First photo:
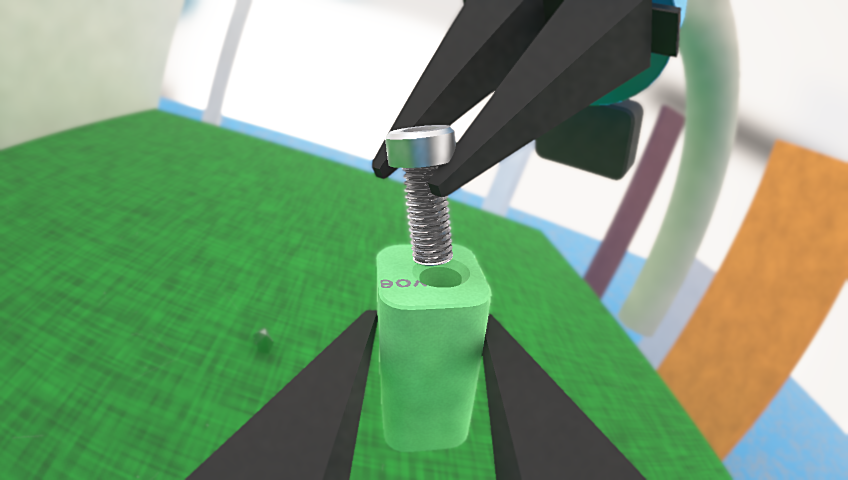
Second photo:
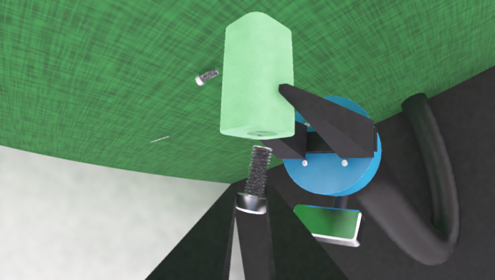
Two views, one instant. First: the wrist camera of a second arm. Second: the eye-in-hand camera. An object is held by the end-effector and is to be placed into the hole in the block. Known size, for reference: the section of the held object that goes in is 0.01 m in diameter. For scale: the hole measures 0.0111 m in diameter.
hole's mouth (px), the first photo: [441, 271]
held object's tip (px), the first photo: [433, 258]
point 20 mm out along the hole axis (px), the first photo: [445, 198]
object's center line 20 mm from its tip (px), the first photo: [424, 177]
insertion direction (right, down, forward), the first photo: [-0.04, 0.89, 0.46]
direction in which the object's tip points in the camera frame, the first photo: [0.10, 0.93, 0.37]
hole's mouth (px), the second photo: [262, 134]
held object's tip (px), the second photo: [262, 147]
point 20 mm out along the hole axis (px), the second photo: [261, 176]
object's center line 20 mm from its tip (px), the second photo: [254, 188]
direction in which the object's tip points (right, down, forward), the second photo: [0.19, -0.97, 0.12]
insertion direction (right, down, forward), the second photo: [0.02, -0.99, 0.13]
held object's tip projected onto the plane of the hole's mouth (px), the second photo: [262, 135]
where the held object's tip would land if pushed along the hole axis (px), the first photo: [431, 278]
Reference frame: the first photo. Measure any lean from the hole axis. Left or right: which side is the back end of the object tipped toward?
Left
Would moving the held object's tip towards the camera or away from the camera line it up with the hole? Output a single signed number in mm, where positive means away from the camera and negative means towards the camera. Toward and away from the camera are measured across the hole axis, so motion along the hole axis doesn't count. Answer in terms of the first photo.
+3.7
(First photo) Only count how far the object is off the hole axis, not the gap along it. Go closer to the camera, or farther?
Farther.
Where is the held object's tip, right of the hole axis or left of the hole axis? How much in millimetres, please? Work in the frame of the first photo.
left, 2.2 mm
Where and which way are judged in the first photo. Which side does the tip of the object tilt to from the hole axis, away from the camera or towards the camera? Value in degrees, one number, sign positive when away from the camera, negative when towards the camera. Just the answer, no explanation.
-5
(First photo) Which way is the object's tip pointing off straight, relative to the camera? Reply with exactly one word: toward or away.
toward
